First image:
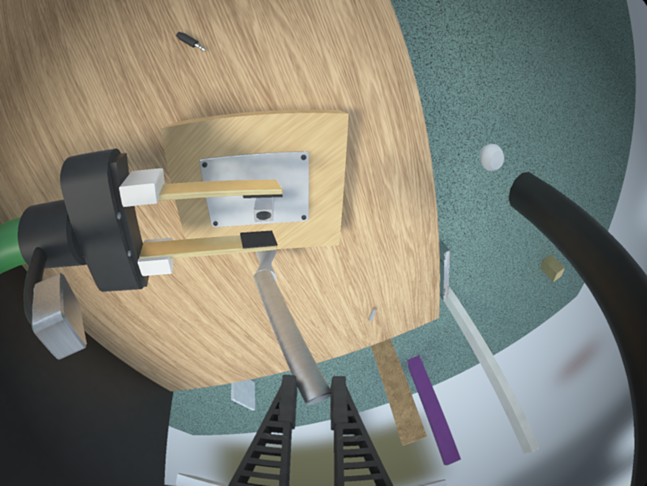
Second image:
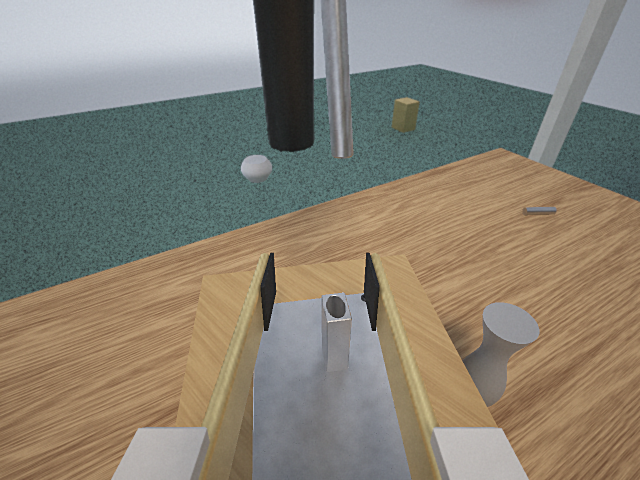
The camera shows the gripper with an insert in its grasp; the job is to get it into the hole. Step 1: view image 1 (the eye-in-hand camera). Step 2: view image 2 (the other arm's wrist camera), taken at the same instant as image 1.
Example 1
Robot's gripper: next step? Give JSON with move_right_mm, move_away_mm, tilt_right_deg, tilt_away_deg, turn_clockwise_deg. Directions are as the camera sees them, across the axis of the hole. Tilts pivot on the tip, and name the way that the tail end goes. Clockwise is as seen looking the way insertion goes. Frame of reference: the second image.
{"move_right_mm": -0.7, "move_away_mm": -1.8, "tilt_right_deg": 5, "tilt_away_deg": -15, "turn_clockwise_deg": 0}
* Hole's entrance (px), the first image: [263, 215]
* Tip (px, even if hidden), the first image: [262, 274]
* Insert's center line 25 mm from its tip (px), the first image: [273, 300]
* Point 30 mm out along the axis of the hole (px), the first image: [262, 234]
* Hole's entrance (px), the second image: [336, 306]
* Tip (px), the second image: [342, 156]
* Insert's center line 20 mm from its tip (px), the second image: [338, 93]
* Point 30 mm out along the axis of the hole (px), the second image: [337, 259]
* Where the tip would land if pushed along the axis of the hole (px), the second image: [337, 303]
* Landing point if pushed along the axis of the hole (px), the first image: [265, 216]

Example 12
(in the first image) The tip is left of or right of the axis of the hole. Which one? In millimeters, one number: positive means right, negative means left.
1.7

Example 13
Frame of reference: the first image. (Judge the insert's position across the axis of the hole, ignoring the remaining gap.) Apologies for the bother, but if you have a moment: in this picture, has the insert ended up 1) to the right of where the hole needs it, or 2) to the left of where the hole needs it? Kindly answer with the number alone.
1
